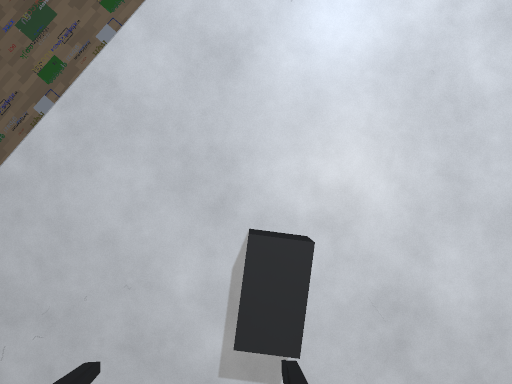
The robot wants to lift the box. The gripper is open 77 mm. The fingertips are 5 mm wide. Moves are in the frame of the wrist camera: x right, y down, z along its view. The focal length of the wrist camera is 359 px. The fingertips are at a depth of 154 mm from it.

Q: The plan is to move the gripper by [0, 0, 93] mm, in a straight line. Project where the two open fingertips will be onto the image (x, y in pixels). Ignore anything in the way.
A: [159, 300] and [271, 299]

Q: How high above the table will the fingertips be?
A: 23 mm

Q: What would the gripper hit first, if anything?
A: The box

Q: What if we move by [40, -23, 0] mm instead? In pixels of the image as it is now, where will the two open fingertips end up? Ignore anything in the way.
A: [194, 311] and [374, 310]

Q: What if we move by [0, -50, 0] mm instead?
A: [101, 248] and [281, 247]

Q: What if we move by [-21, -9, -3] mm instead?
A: [48, 348] and [232, 346]

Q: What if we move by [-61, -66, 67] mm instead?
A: [49, 206] and [174, 205]

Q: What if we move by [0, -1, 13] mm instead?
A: [112, 350] and [279, 349]

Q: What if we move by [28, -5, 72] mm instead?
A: [195, 302] and [317, 301]

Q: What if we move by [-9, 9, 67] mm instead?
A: [133, 328] and [258, 327]
